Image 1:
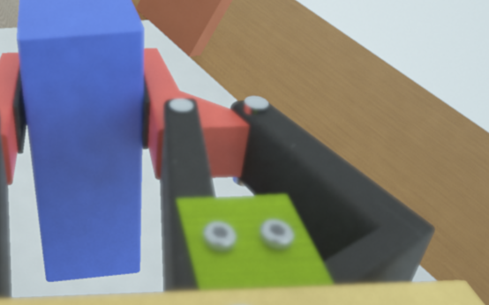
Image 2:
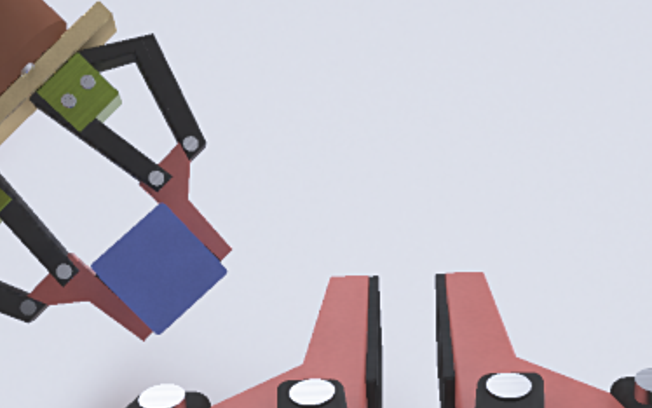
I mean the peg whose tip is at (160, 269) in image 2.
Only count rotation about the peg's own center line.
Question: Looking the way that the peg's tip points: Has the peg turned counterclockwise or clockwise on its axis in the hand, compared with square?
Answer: Counterclockwise
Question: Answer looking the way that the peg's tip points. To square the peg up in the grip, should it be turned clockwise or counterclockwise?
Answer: Clockwise
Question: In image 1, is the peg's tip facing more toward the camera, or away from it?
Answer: Away
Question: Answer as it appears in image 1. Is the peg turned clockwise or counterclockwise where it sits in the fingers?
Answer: Counterclockwise
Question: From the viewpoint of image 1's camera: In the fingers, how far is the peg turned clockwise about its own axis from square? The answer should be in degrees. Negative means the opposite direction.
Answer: -4
